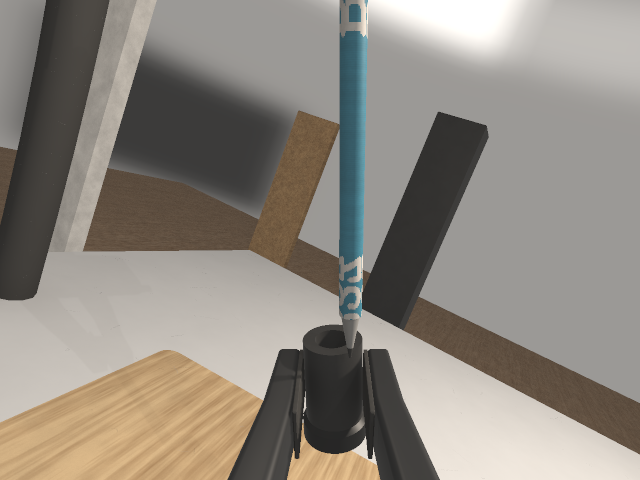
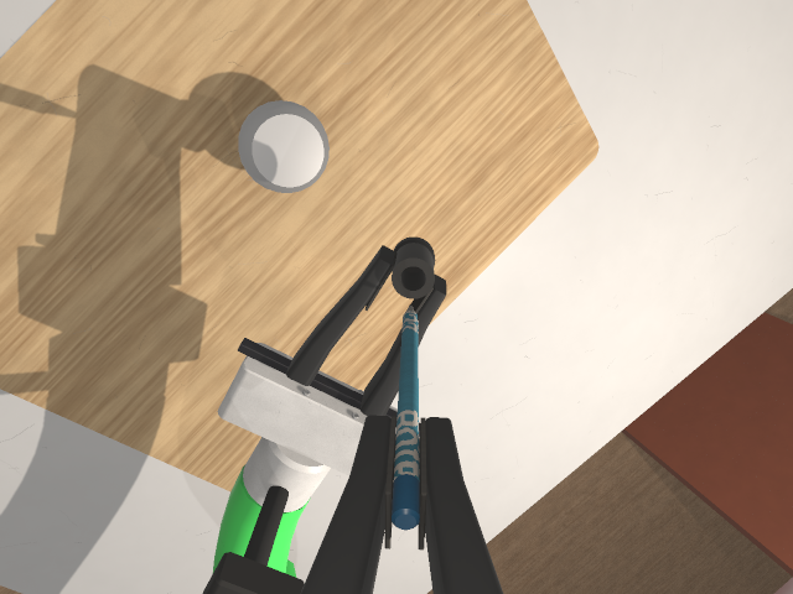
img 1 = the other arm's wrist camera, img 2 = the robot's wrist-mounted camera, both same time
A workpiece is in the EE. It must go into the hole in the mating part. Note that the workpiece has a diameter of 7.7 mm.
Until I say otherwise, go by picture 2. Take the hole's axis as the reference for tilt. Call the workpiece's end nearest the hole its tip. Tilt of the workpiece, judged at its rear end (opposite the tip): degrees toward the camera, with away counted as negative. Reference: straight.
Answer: -2.3°
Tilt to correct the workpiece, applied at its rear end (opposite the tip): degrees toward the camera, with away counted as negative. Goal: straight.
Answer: 2.3°
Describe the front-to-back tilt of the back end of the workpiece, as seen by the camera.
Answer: Leaning away from the camera
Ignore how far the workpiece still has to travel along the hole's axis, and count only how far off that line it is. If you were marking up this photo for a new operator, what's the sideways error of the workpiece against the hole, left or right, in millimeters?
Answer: Left, 1.0 mm
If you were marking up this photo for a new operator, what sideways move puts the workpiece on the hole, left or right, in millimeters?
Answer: Right, 1.0 mm
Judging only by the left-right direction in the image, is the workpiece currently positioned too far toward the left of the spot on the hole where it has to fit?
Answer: Yes
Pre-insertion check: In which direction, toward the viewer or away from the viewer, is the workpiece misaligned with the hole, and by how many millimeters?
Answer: Away from the viewer, 14.7 mm
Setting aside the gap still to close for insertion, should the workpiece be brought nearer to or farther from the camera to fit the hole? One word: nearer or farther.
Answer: nearer
